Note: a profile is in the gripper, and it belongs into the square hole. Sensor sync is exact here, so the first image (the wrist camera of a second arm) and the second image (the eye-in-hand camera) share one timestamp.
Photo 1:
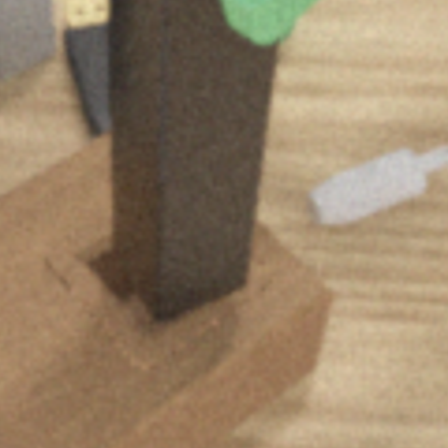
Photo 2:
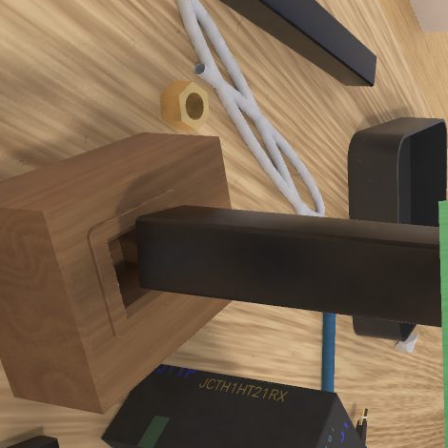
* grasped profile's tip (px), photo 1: (179, 265)
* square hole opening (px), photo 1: (157, 266)
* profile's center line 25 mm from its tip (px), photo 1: (183, 188)
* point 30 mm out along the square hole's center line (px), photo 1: (160, 175)
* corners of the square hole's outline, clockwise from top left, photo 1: (85, 258), (166, 207), (230, 274), (148, 329)
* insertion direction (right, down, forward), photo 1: [-0.04, 0.60, 0.80]
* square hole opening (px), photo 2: (149, 260)
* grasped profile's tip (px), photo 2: (164, 245)
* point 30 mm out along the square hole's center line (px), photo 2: (241, 270)
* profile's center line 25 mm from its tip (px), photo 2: (243, 253)
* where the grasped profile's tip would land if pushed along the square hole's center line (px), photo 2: (143, 242)
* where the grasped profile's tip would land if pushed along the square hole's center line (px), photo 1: (178, 284)

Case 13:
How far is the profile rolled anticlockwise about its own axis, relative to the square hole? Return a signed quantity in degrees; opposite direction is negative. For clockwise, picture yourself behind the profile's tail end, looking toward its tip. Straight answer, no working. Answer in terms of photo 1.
-11

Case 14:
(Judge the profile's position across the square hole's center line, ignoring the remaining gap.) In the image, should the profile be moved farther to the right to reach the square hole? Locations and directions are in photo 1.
No

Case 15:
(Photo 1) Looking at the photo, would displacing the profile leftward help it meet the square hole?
Yes

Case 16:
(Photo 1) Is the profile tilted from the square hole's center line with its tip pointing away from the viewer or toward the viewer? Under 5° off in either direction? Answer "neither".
neither

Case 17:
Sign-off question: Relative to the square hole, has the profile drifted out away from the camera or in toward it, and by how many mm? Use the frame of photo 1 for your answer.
In toward the camera, 4 mm

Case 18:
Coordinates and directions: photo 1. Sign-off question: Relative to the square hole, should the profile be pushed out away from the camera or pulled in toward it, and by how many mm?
Out away from the camera, 4 mm
